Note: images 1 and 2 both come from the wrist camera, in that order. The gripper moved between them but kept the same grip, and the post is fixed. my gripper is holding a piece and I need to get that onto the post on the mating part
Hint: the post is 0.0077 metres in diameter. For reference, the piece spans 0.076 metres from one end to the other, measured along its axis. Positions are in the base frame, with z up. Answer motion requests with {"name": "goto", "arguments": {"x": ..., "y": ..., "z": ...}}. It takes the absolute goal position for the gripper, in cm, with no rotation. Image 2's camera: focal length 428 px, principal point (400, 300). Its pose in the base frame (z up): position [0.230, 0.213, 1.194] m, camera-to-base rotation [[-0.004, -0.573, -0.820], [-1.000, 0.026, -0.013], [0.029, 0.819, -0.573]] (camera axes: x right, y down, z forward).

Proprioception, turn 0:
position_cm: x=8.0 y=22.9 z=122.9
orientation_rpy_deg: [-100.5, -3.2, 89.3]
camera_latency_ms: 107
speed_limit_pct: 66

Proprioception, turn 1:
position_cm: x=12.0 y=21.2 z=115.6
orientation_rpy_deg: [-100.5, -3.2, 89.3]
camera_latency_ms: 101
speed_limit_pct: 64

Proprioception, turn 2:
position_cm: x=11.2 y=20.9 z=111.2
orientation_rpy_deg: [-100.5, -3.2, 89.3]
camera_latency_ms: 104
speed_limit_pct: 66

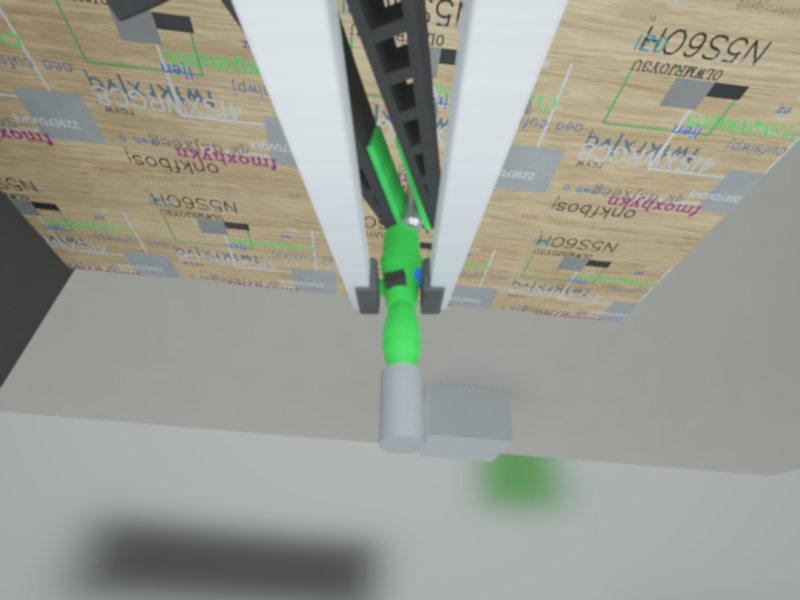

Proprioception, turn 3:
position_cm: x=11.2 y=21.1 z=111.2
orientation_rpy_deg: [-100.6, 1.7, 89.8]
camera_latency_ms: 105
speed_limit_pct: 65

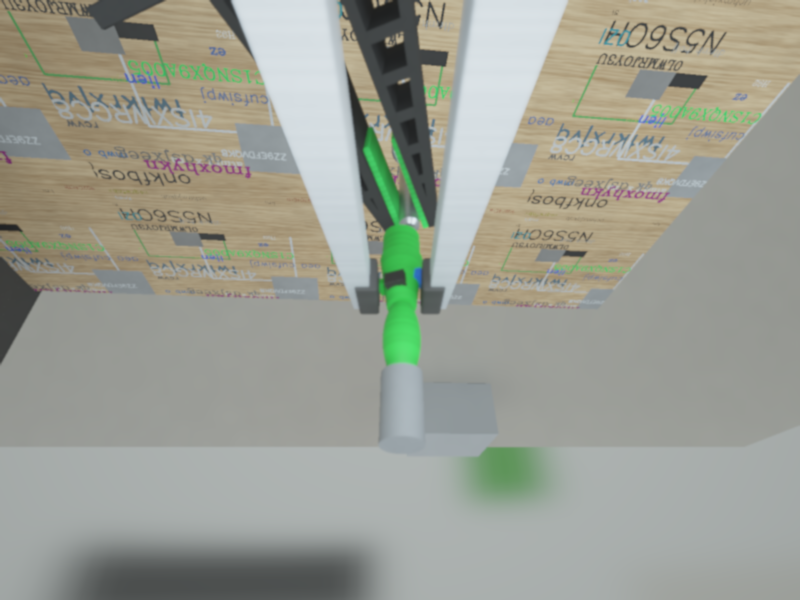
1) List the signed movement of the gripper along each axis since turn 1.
x=-0.8 y=-0.1 z=-4.4
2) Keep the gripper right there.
{"name": "goto", "arguments": {"x": 11.2, "y": 21.1, "z": 111.2}}
